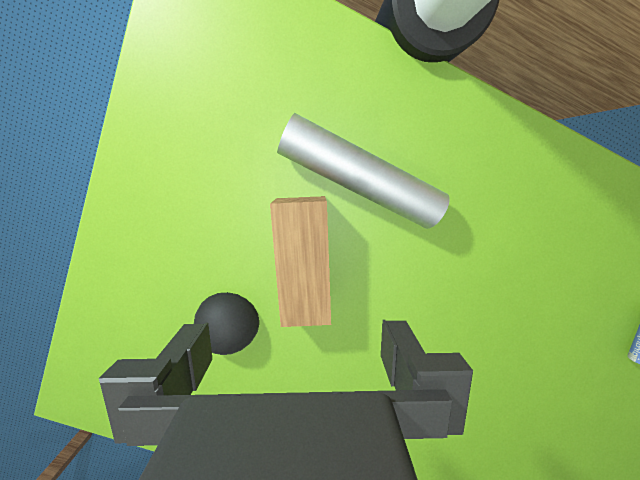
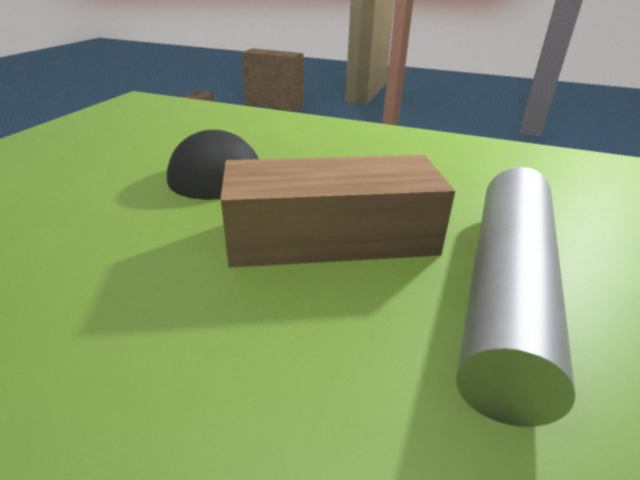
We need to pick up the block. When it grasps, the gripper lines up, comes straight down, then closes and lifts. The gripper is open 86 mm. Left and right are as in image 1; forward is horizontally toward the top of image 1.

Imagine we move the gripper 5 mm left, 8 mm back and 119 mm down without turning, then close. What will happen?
The fingers miss it, and close on air.
